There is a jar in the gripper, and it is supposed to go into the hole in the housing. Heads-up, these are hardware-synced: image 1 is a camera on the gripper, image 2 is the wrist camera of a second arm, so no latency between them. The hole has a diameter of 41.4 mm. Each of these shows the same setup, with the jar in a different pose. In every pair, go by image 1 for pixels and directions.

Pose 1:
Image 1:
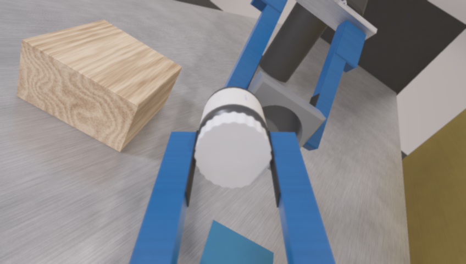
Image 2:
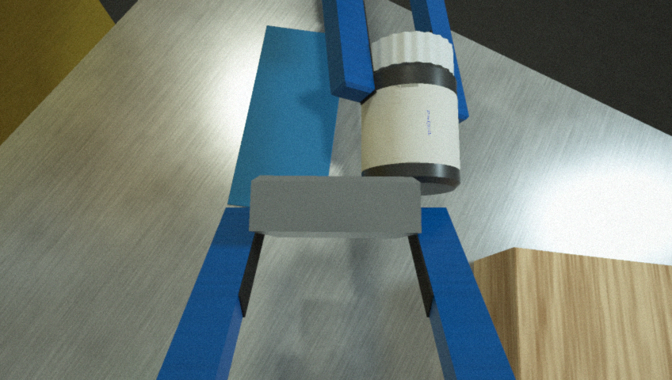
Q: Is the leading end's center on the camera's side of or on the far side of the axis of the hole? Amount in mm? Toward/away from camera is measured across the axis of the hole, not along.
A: camera's side, 19.6 mm
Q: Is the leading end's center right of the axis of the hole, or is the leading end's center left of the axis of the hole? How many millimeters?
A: left, 23.7 mm
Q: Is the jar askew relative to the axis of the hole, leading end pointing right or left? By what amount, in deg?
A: 0°
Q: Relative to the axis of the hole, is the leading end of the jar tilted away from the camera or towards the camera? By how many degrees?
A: 0°

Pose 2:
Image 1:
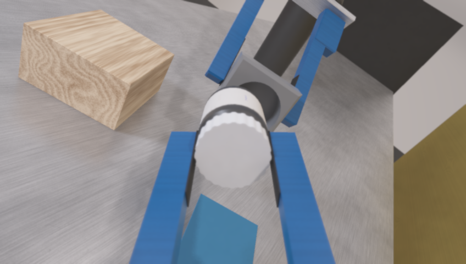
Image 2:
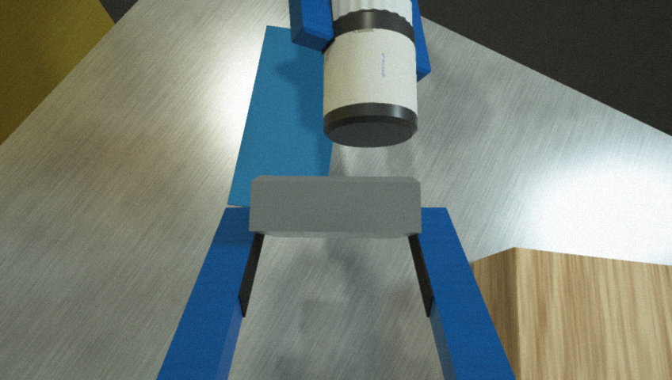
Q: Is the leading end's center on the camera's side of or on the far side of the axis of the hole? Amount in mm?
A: camera's side, 6.8 mm
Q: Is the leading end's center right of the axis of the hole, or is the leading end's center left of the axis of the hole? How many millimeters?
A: left, 14.0 mm
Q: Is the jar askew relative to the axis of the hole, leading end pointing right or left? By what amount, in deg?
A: 0°
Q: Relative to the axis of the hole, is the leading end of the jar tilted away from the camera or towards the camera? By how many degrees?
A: towards, 1°
